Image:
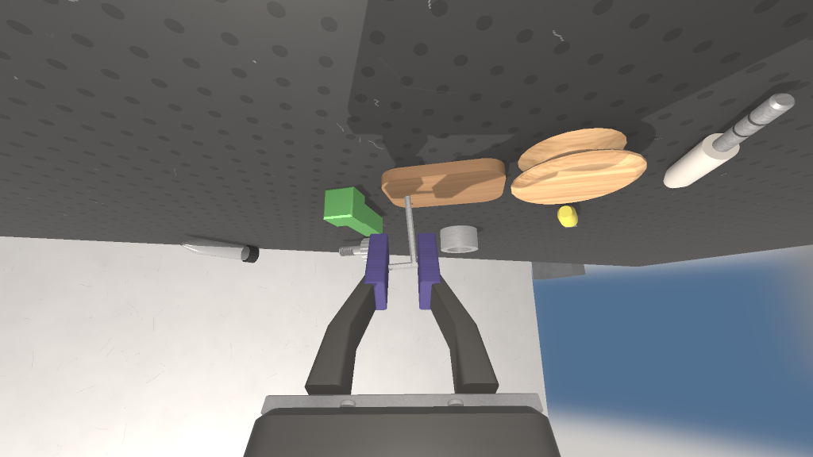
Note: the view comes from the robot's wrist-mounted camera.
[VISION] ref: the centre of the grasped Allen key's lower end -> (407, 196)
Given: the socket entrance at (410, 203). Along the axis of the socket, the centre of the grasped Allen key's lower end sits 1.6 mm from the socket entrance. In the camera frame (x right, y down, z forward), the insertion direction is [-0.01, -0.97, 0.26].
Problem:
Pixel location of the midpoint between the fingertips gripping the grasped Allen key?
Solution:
(403, 247)
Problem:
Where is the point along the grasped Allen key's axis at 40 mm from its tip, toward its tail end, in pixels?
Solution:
(414, 265)
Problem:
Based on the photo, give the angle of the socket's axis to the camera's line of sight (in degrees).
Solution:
70°
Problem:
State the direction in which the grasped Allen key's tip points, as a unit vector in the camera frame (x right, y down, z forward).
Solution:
[-0.09, -0.95, 0.28]
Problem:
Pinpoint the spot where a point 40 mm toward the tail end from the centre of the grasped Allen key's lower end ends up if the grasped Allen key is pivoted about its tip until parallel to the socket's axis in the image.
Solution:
(408, 266)
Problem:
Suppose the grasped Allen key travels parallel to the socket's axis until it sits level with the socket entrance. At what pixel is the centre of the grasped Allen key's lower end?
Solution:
(407, 193)
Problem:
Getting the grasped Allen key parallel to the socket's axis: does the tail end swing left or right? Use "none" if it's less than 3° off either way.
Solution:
left
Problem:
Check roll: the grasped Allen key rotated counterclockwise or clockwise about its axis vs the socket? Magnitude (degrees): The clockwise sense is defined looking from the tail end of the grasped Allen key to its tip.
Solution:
Can't tell exactly from this view: probably between 54° clockwise and 22° counterclockwise. I'd look again from closer, or from another side.
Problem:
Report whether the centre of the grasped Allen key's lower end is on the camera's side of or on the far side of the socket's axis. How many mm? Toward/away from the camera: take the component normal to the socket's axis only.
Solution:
camera's side, 17.0 mm
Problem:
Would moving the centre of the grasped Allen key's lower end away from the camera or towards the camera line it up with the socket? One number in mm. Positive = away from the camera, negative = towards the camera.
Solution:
+17.0
